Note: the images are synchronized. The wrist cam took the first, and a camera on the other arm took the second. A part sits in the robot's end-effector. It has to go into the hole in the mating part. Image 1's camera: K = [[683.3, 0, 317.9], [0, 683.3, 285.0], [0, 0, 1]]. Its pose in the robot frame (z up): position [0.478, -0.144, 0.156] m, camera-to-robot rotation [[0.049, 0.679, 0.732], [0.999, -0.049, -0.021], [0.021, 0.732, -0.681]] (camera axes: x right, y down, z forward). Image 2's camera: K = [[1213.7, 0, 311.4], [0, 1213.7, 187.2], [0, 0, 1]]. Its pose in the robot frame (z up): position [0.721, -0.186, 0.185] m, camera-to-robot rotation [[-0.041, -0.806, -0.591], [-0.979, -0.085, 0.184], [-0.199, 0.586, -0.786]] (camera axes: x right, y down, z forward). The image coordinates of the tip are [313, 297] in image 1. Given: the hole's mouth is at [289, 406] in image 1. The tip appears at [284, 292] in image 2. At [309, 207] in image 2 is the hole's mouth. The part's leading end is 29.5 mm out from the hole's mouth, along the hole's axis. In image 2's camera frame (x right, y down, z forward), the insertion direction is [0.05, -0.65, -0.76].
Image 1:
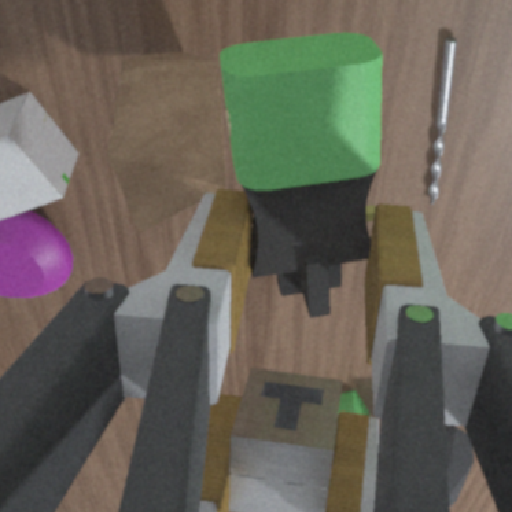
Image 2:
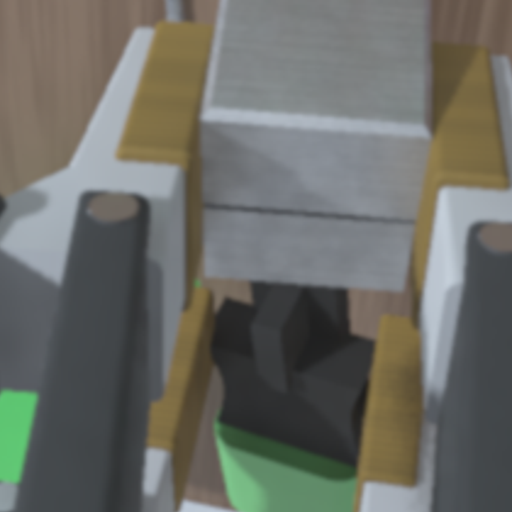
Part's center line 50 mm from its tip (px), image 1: [302, 94]
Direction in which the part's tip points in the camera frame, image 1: [0.04, 0.79, 0.62]
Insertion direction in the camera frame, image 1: [-0.08, 0.82, 0.57]
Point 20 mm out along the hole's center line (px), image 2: [303, 295]
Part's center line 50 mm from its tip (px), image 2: [305, 467]
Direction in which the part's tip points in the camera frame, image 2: [-0.06, -0.70, -0.71]
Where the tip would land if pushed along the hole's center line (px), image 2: [291, 166]
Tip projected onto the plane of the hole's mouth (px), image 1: [304, 389]
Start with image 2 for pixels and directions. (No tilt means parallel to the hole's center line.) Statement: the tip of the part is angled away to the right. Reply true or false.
false
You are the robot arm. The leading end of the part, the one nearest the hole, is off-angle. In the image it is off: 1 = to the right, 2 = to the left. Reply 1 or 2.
2
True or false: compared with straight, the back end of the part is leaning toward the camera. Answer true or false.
true
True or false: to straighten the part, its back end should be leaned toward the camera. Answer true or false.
false
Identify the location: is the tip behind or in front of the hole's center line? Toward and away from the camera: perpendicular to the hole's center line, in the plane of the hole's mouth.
Behind
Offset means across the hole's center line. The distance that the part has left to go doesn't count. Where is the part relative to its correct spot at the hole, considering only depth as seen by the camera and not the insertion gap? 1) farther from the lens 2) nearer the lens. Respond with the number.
1
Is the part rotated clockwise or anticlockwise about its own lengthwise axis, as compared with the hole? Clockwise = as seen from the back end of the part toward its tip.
Anticlockwise
